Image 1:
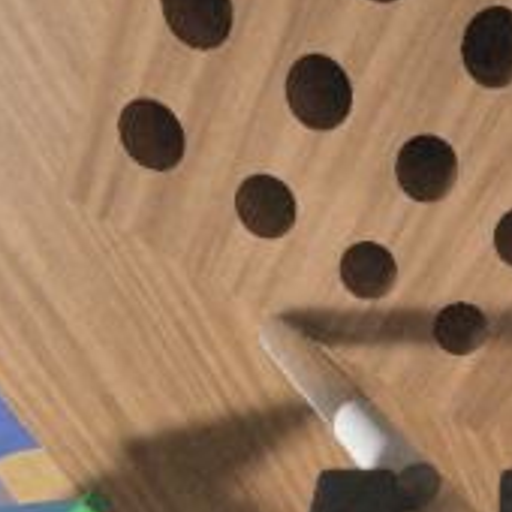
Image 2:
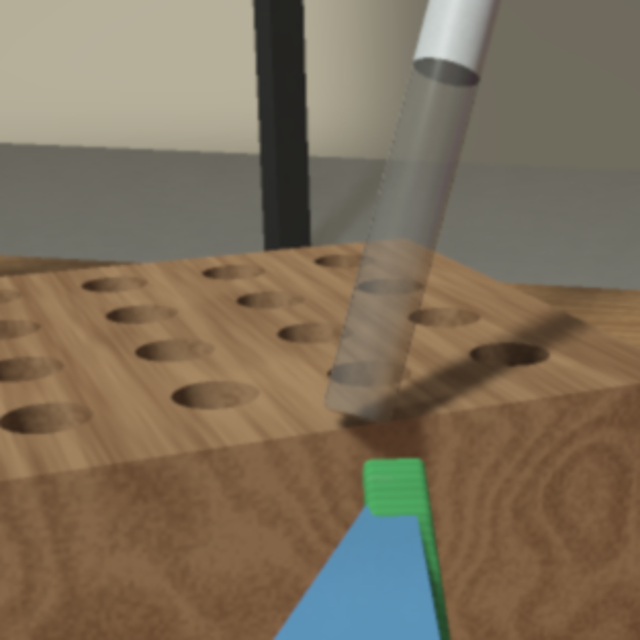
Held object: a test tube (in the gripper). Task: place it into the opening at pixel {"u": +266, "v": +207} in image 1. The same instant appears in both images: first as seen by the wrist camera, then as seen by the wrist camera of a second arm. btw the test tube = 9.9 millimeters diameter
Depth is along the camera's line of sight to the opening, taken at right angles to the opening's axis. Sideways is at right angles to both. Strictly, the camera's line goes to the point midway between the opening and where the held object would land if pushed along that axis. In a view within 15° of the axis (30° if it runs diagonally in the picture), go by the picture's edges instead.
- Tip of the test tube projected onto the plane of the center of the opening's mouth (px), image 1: (278, 327)

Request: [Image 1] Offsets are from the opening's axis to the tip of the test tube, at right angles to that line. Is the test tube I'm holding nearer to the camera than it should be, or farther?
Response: It's farther than it should be.

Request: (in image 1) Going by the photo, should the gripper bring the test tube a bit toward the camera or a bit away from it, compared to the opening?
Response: A bit toward the camera, 23 mm.
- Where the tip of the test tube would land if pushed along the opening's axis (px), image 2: (355, 431)

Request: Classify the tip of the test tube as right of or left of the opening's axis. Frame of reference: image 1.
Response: Right

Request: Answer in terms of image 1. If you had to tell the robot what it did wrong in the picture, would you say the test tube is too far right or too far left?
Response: I'd say it's too far right.
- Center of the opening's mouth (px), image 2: (215, 394)
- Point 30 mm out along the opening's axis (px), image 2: (203, 201)
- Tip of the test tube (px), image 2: (355, 416)
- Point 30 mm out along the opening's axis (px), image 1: (236, 248)
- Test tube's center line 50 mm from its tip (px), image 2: (444, 81)
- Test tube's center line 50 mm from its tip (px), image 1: (355, 419)

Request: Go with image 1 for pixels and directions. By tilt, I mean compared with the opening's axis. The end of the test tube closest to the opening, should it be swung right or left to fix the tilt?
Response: It should be swung right.

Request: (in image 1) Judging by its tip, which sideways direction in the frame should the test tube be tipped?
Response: Right
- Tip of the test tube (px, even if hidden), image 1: (276, 331)

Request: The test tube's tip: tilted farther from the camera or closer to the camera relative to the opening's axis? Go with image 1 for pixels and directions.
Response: Farther
